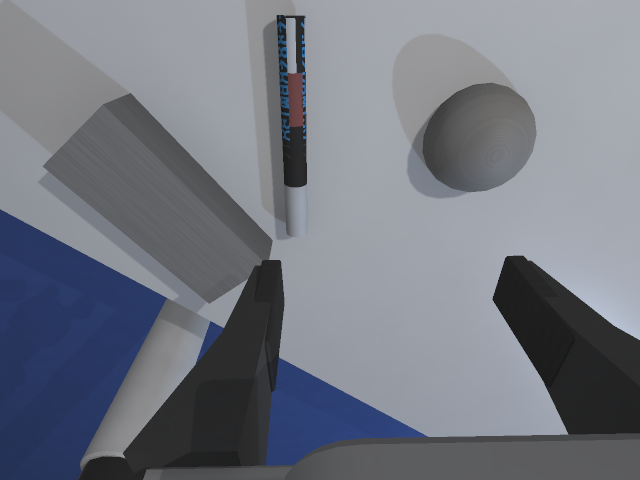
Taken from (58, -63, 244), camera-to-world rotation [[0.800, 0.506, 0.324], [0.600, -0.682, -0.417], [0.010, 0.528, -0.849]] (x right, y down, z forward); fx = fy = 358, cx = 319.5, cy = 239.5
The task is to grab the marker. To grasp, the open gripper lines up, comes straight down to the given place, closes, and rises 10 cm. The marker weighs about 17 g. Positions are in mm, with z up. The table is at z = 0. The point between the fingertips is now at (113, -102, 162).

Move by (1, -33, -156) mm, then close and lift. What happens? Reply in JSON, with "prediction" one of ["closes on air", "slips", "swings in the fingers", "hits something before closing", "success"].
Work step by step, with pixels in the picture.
Open fingertips: (274, 172) and (363, 170)
Their height above the table: 6 mm
Way in: clear.
The fingers overlap it by 10 mm from their tips.
Width at the pads: 17 mm
Once gripped, the pads press on it head-on.
Weight: about 17 g
Center of mass: (294, 141), 22 mm horizontally from the middle of where it's gripped
The pads can hold that.
Answer: {"prediction": "success"}
